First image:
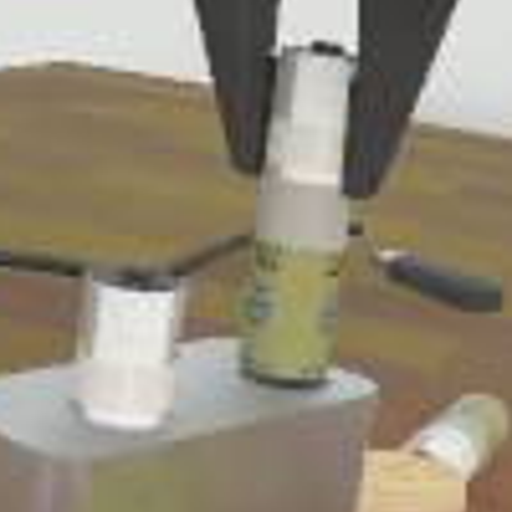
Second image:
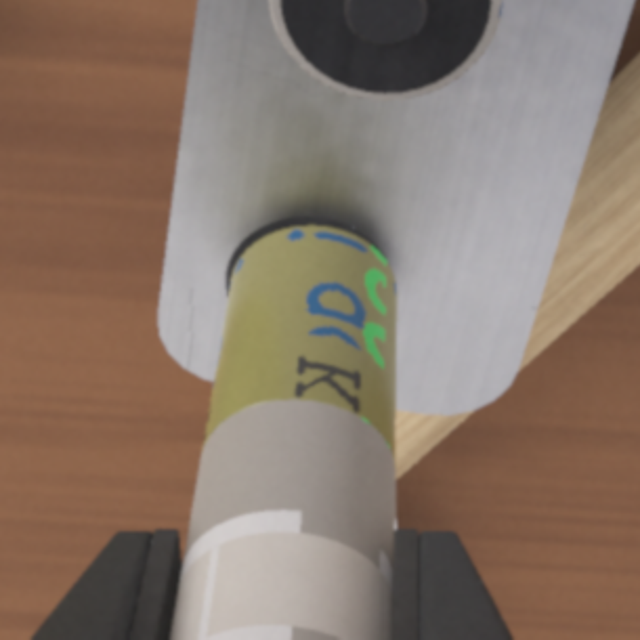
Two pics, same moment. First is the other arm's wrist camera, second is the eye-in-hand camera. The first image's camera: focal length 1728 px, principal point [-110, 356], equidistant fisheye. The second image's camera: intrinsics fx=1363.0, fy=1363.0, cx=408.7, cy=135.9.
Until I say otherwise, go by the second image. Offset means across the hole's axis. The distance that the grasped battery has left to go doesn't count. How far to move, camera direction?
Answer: 0.7 mm away from the camera.
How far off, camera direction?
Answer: 0.7 mm too close to the camera.
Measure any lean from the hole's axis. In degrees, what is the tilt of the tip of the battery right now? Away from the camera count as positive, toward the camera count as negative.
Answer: -2°
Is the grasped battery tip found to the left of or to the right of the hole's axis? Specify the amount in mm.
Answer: right, 0.4 mm
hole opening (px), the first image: [284, 376]
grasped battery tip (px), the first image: [280, 368]
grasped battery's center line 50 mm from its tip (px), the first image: [327, 51]
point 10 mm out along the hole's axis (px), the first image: [293, 315]
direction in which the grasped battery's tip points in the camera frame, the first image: [-0.10, 0.96, 0.26]
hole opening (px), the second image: [309, 285]
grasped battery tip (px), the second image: [314, 289]
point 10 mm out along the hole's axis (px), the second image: [301, 362]
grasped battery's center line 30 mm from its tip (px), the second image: [288, 575]
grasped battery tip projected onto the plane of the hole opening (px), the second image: [315, 279]
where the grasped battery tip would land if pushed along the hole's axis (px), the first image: [279, 376]
